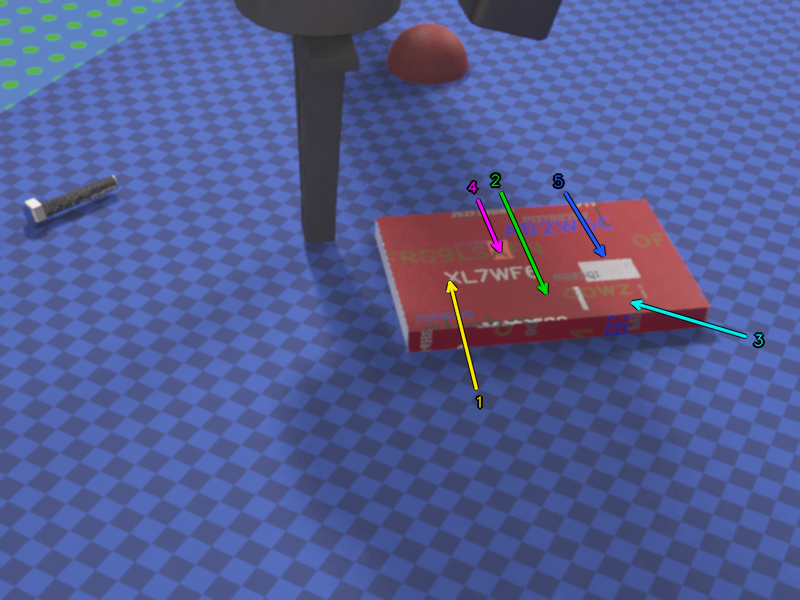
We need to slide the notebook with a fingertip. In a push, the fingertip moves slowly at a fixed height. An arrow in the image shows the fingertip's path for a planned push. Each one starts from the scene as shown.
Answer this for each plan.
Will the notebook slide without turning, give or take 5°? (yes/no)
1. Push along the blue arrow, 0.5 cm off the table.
no
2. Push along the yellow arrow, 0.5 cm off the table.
no
